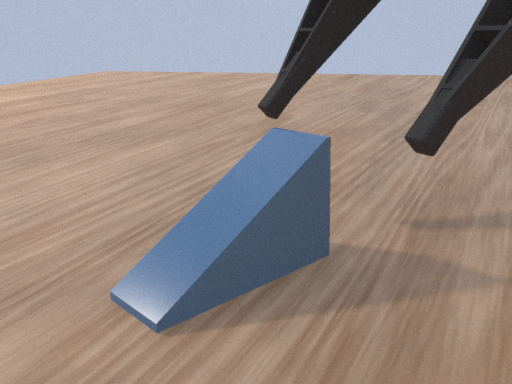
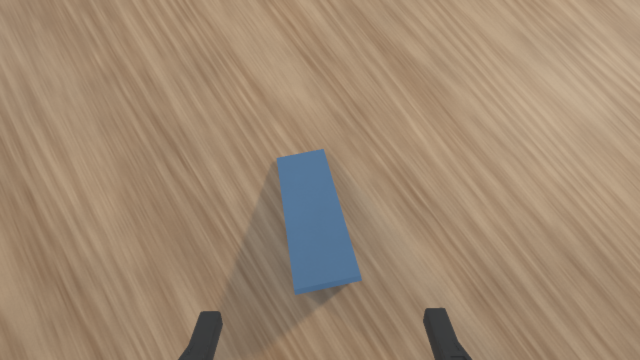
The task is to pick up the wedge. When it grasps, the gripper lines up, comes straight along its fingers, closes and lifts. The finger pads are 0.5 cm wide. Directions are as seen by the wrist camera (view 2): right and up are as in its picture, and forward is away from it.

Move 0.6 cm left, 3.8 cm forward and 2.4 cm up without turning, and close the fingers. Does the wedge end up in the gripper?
Yes.
